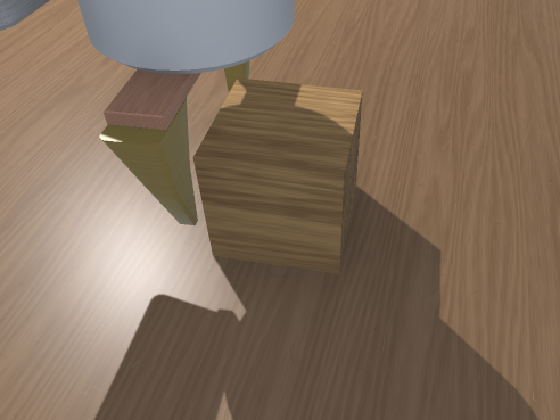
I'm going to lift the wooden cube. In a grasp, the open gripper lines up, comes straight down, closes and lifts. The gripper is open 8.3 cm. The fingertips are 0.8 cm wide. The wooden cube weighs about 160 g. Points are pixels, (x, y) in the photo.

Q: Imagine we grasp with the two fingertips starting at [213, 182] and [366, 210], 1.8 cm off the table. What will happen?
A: It's held firmly, and lifts cleanly.
